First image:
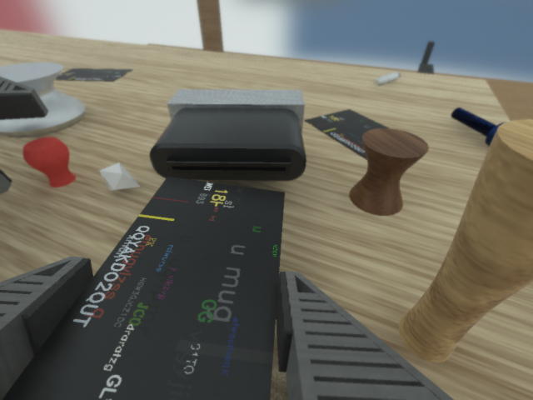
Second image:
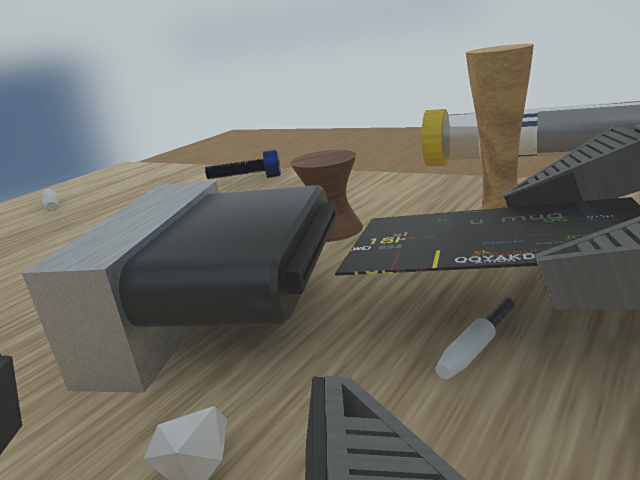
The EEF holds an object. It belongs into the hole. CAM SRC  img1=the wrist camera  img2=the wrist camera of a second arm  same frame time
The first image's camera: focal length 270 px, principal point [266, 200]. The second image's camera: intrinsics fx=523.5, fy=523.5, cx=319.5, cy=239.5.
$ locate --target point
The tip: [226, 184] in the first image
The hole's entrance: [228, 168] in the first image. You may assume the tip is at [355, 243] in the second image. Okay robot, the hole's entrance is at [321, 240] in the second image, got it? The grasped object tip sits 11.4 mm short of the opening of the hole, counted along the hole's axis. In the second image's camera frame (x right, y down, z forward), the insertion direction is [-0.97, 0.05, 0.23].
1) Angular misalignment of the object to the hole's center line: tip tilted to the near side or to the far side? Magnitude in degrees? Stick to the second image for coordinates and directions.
5° to the far side

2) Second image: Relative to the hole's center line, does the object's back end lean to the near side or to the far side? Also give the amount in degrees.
5° to the near side

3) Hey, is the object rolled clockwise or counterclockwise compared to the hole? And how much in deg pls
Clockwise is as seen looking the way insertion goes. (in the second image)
5° clockwise

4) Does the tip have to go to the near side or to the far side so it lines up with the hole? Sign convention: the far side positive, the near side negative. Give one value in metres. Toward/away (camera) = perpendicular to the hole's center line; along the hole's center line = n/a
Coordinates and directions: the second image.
-0.0006
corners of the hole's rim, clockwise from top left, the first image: [172, 166], [285, 167], [284, 170], [173, 169]
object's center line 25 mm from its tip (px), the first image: [211, 220]
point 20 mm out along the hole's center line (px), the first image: [223, 194]
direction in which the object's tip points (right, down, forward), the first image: [0.10, -0.59, 0.80]
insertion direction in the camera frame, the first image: [0.02, -0.64, 0.77]
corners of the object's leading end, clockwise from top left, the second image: [370, 219], [371, 221], [336, 273], [335, 270]
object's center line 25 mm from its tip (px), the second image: [433, 237]
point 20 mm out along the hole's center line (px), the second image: [381, 237]
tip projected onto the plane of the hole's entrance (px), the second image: [321, 244]
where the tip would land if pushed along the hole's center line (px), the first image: [229, 170]
